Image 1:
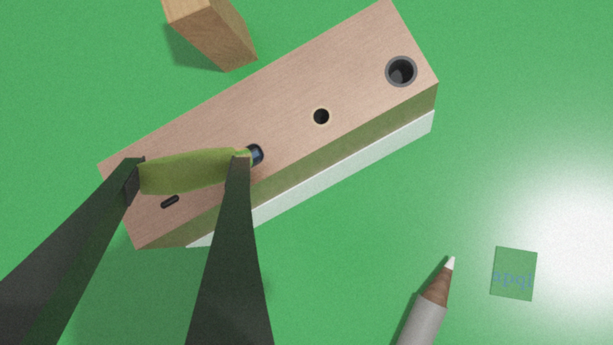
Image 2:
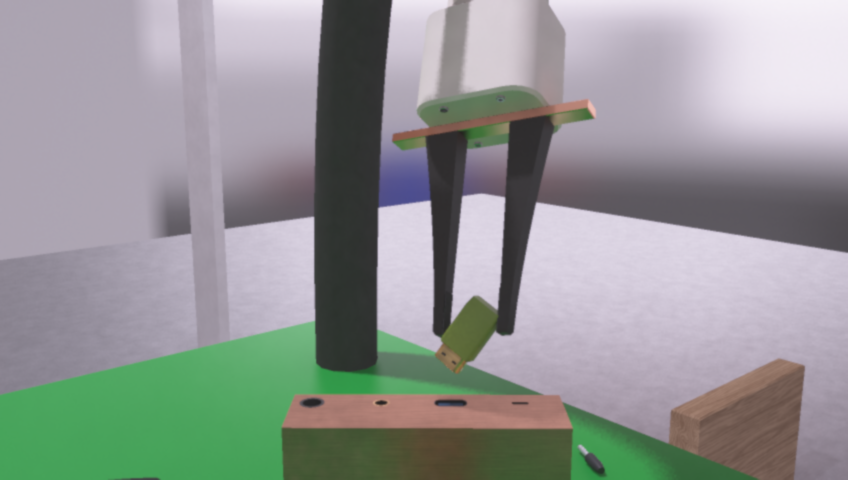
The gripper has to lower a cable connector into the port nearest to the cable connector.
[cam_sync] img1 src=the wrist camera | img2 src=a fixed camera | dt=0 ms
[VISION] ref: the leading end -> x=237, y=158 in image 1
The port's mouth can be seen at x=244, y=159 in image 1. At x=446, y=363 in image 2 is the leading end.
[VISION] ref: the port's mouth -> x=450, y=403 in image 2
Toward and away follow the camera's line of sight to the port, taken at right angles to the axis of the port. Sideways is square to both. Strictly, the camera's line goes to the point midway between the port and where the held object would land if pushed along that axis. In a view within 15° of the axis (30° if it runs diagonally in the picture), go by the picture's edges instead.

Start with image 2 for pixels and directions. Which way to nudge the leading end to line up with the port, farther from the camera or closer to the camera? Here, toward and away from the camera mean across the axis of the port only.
Closer

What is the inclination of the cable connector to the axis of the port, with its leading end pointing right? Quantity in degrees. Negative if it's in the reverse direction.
-34

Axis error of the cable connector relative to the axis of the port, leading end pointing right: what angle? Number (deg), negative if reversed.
-34

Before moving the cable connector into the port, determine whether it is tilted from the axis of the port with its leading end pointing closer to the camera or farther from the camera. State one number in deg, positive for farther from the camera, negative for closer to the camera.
-1

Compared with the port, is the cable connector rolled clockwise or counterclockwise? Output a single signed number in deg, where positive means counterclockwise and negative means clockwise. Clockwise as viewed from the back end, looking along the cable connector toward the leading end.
-27

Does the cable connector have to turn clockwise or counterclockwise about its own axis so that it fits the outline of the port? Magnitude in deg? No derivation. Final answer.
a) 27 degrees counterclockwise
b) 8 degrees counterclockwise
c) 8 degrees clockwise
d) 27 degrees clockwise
a

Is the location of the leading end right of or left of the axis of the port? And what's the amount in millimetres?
2.0 mm left

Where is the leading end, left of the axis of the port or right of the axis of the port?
Left
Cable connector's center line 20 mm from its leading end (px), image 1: x=195, y=169
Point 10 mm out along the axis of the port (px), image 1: x=237, y=156
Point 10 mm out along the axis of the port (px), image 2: x=450, y=384
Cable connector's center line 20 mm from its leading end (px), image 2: x=469, y=333
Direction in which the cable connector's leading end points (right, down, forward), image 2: [-0.56, 0.81, 0.16]
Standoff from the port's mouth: 19.9 mm
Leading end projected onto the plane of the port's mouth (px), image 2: x=446, y=400
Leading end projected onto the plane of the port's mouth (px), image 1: x=252, y=164
